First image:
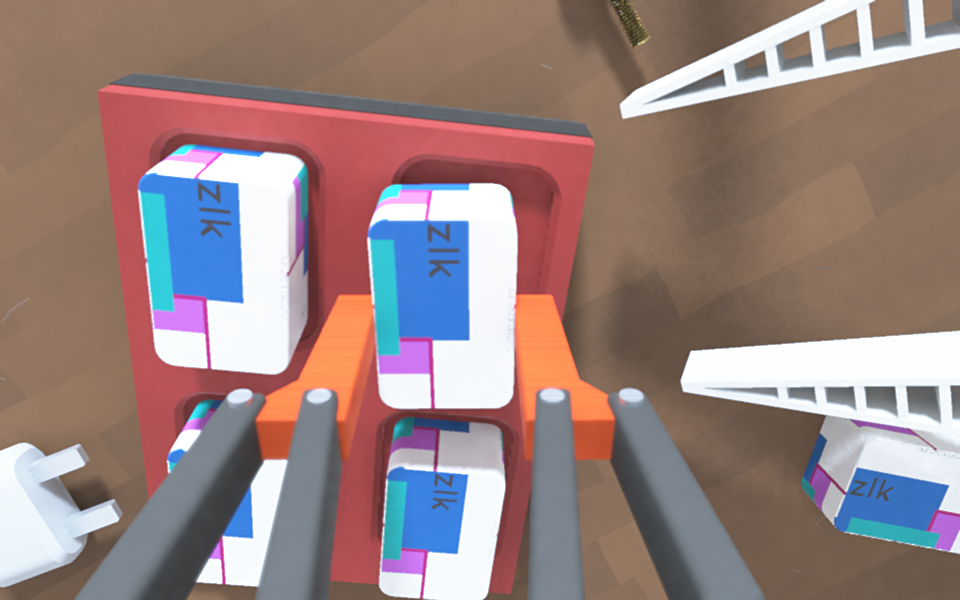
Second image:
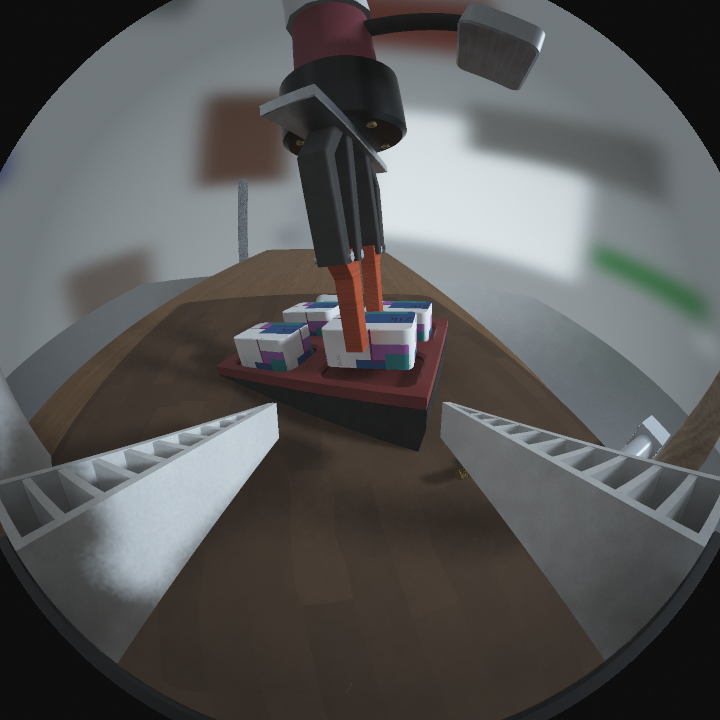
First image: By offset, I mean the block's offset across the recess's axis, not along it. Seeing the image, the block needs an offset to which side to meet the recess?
The right
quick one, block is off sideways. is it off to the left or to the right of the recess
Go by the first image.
to the left
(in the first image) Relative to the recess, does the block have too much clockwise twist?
No.
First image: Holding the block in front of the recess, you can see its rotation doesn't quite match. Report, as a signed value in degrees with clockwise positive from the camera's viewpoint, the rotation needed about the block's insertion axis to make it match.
+6 degrees
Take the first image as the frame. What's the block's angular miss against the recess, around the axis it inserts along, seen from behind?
6 degrees counterclockwise
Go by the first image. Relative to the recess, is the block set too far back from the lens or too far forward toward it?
Too far back from the lens, 0.9 mm.
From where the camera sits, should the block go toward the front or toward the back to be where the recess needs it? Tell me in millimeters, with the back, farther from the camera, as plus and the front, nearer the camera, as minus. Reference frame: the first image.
-0.9 mm
